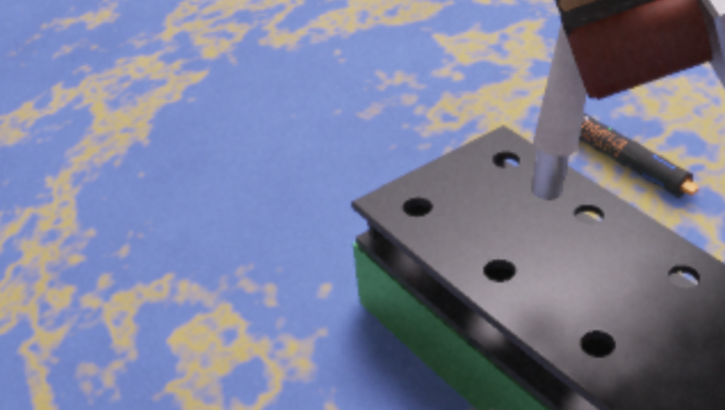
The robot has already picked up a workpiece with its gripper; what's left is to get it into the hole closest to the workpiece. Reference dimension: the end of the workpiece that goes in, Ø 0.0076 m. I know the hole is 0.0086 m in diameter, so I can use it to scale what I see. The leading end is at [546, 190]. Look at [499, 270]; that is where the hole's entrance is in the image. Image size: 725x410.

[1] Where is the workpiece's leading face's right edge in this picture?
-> [562, 192]
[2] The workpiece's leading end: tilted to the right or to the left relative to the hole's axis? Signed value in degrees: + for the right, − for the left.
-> -6
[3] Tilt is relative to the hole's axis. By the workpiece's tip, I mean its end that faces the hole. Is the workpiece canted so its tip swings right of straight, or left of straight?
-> Left
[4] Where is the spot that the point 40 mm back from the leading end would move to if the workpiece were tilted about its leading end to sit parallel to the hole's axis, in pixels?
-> [557, 40]
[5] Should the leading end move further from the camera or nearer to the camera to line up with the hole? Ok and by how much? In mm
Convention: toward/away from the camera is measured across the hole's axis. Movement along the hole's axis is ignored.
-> further, 0.9 mm
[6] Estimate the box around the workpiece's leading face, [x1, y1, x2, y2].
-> [530, 180, 561, 200]
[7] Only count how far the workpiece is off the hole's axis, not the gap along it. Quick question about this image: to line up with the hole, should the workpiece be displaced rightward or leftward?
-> It should be displaced leftward.
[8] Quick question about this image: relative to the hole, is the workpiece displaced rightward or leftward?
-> It's displaced rightward.
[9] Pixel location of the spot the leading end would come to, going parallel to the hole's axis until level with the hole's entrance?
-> [540, 274]
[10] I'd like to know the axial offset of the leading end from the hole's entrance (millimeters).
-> 27.7 mm
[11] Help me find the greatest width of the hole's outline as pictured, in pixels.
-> 33 px
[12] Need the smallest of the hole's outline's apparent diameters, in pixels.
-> 23 px
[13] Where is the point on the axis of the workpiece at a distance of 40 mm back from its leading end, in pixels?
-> [576, 40]
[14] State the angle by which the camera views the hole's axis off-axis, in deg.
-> 46 degrees
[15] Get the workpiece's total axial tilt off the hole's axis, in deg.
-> 6 degrees
